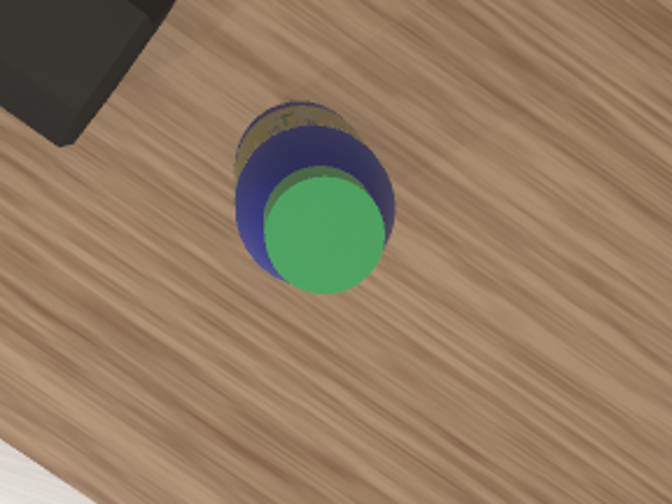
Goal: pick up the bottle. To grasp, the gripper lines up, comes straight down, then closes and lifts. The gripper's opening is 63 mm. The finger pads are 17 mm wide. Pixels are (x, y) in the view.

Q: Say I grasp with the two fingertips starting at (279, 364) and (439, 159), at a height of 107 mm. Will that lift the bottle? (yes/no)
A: yes
